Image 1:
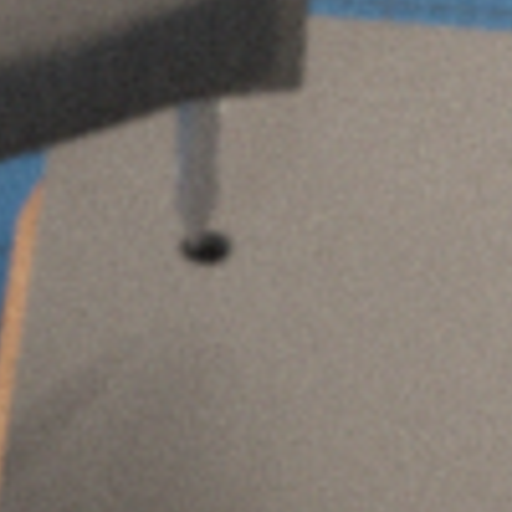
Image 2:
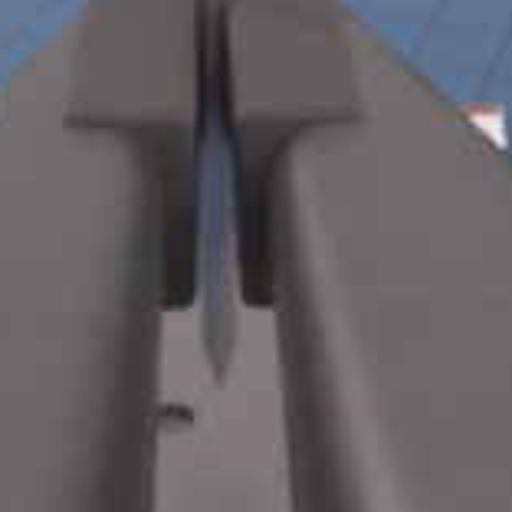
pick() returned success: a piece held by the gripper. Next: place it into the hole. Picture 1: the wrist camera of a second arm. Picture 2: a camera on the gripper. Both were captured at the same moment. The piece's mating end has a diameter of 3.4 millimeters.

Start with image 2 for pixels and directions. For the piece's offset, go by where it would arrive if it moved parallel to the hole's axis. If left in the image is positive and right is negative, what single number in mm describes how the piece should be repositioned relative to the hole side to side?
+4 mm

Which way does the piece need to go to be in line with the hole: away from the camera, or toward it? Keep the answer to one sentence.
It needs to go away from the camera.

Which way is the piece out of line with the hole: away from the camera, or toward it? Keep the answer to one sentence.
It is out of line toward the camera.
